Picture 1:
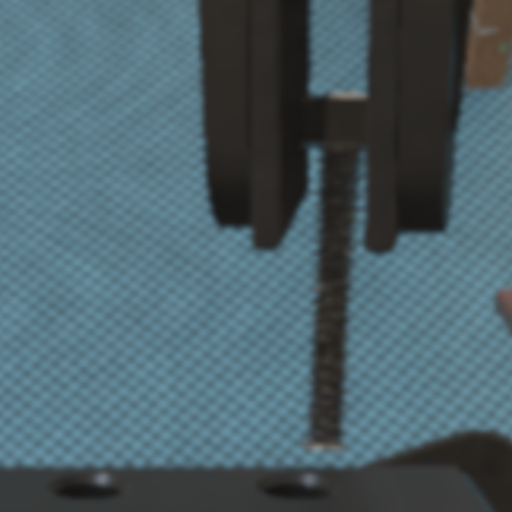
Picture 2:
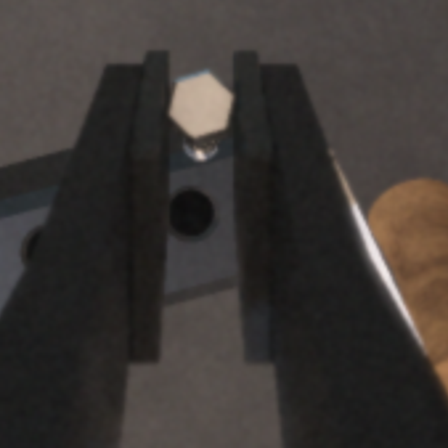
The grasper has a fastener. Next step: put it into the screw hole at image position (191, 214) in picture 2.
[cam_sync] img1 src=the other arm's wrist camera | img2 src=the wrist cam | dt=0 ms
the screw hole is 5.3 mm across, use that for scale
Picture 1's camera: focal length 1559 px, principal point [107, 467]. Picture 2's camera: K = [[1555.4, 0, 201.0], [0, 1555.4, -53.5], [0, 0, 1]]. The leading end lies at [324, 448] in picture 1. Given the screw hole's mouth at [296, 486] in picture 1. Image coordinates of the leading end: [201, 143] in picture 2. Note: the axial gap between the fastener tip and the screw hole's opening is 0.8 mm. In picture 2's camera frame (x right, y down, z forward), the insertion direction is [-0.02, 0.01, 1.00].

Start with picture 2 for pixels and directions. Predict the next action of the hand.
Tilt the fastener's rear end 14 degrees down in the image, pivoting on its leading end. Move the fastener 1.1 mm left and 8.0 mm down in the image. Then slide it straight in.
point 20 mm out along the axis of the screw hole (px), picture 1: [306, 236]
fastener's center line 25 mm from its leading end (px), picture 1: [340, 147]
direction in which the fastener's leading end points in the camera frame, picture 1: [-0.04, 1.00, 0.08]
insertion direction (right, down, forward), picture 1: [0.00, 0.95, 0.31]
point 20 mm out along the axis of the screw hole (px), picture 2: [193, 246]
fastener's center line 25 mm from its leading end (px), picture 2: [201, 111]
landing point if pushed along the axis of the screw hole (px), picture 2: [201, 142]
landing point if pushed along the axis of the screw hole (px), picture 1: [323, 457]
